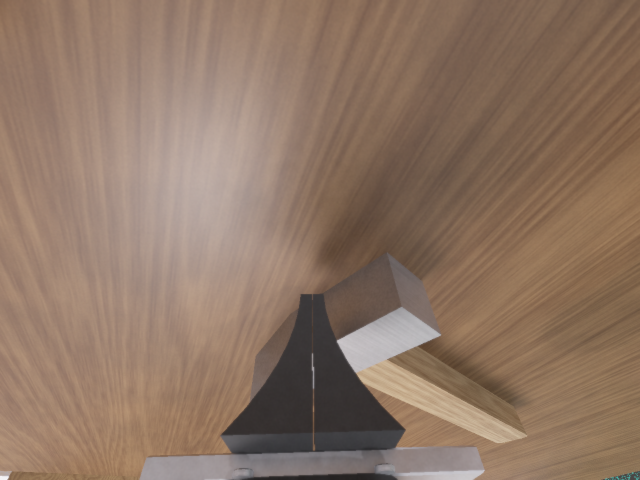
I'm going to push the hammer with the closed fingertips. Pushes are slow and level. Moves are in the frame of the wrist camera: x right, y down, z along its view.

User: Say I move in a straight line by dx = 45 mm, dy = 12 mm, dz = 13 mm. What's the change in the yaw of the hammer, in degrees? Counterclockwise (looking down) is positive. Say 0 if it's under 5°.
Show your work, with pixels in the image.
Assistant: The push goes from [312, 303] to [415, 324].
In the image, it goes mostly right.
The center of mass is at [352, 343].
The push's line passes above the center of mass.
Pushing right, above the center of mass, turns it clockwise.
Answer: -33
